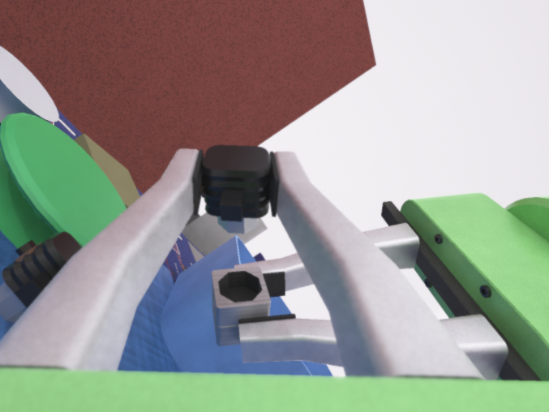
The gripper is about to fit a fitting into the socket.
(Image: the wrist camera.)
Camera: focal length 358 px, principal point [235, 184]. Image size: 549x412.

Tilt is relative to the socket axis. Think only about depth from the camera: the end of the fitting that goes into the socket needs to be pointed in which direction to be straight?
Toward the camera
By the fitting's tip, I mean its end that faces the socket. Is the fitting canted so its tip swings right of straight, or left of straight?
Right
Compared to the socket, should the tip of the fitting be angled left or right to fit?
Left.
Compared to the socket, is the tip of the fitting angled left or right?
Right.
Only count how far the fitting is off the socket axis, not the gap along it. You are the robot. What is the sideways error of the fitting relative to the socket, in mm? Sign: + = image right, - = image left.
-2 mm
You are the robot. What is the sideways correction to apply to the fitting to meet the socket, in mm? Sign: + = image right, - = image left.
+2 mm
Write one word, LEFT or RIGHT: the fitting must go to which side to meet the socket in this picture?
RIGHT
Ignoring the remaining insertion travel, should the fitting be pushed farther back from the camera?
No.
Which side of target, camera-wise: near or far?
Far.
